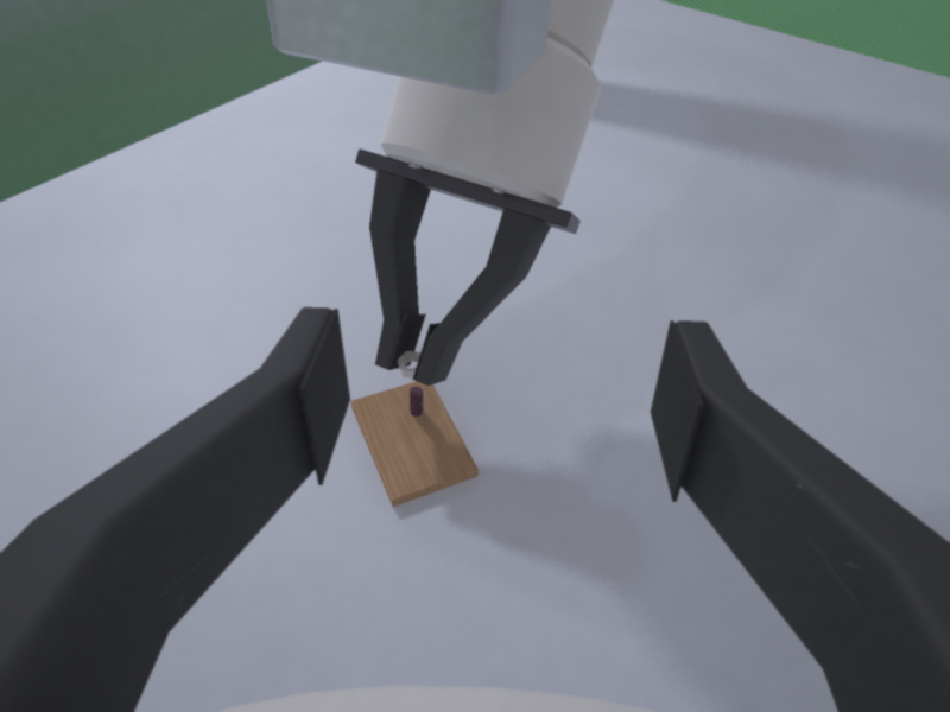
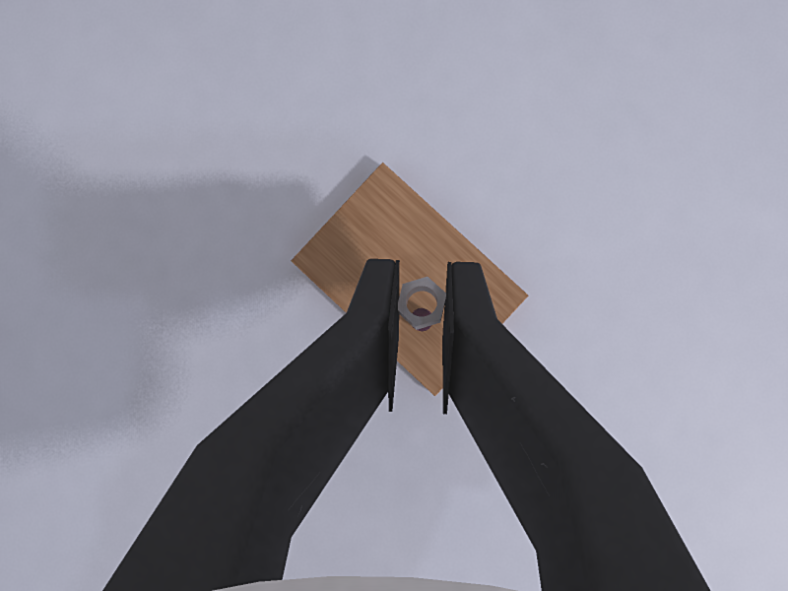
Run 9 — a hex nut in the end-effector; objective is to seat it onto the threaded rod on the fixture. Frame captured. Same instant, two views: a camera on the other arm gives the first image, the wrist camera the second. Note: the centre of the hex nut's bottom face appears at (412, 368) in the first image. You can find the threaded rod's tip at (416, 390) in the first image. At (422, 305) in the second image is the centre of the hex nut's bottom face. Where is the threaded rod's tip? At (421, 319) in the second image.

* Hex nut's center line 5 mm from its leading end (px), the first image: (411, 361)
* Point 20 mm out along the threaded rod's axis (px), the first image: (415, 359)
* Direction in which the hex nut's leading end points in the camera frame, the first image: [-0.01, 0.56, 0.83]
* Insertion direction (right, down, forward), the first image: [-0.06, 0.69, 0.72]
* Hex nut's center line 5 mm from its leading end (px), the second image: (421, 301)
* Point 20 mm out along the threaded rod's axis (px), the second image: (421, 319)
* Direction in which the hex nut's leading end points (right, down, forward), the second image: [0.06, 0.21, 0.98]
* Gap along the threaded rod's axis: 17.5 mm
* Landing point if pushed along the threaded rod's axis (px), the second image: (421, 307)
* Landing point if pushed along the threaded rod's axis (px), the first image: (412, 395)
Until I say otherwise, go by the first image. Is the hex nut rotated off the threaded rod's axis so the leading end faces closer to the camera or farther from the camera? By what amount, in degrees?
Farther, 9 deg
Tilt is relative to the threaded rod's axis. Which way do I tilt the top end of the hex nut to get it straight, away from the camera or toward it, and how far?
Away from the camera, 9 degrees
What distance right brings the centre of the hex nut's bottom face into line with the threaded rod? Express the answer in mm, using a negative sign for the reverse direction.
+1.4
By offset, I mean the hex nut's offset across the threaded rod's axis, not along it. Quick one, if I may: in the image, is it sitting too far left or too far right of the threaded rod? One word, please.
left
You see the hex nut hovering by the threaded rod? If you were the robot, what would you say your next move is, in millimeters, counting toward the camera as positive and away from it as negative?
-2.7 mm
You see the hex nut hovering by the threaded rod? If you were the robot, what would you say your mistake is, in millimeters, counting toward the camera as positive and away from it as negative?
+2.7 mm
